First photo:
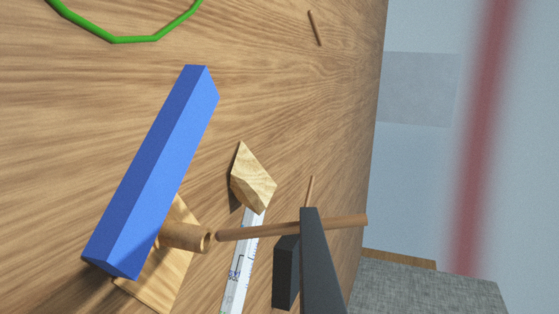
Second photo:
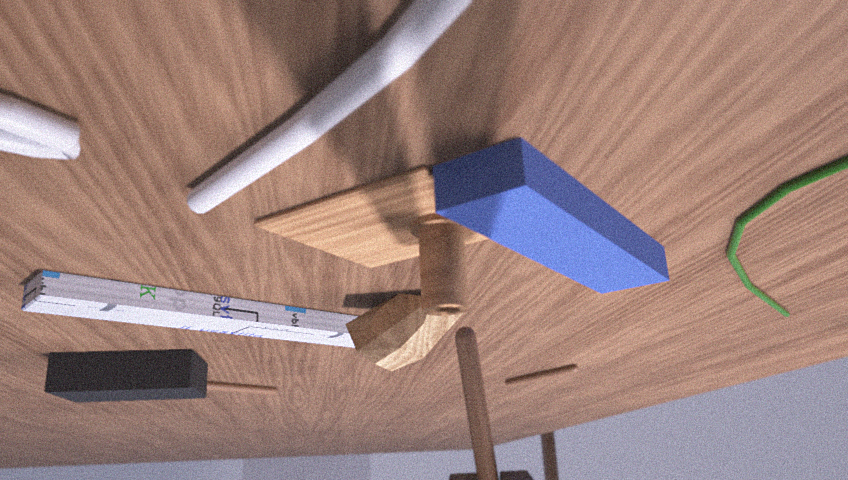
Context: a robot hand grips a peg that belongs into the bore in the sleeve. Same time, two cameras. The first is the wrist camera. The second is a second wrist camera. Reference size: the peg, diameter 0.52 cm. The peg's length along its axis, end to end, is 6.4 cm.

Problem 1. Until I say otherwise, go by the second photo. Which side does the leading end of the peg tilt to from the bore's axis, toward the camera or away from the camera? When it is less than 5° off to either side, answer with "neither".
Toward
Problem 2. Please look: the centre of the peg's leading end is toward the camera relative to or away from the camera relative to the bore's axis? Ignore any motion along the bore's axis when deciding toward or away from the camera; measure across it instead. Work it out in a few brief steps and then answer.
The second photo: leading end at (463, 326), bore at (445, 310)
The first photo: leading end at (214, 236), bore at (207, 240)
Let g be the gap along the axis, d the offset away from the second photo's camera, and s the offset to the right in the second photo
s ≈ 4.2 mm
In the second photo it looks 4.2 mm out along the axis: 0.97 g + 0.23 d = 4.2
In the first photo it looks -2.4 mm across the axis (down is positive): -0.64 d - 0.76 s = -2.4
Solving: g = 4.6 mm, d = -1.2 mm
Final answer: Toward
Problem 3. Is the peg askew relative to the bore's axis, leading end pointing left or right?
Left
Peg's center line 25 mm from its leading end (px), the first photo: (273, 229)
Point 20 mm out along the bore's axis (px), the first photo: (250, 249)
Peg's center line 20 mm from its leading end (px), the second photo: (476, 407)
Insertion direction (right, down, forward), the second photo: [-0.05, -0.94, 0.33]
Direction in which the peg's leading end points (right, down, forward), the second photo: [-0.16, -0.99, -0.02]
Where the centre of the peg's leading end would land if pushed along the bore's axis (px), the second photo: (462, 308)
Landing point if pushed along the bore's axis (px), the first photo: (204, 234)
